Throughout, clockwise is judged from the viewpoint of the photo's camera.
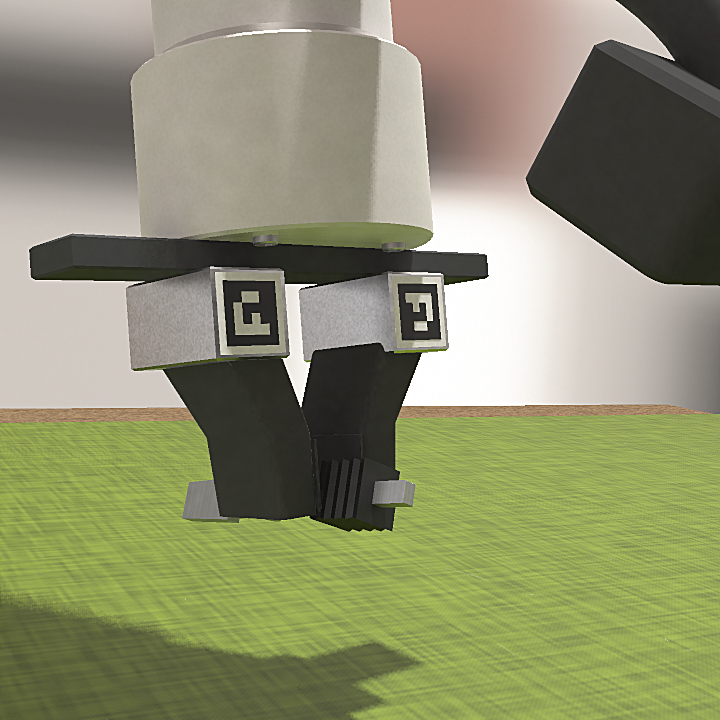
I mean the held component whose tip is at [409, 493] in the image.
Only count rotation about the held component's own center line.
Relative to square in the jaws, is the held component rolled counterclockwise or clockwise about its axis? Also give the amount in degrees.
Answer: Clockwise, 21 degrees
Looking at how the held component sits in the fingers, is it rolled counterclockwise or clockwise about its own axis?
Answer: Clockwise
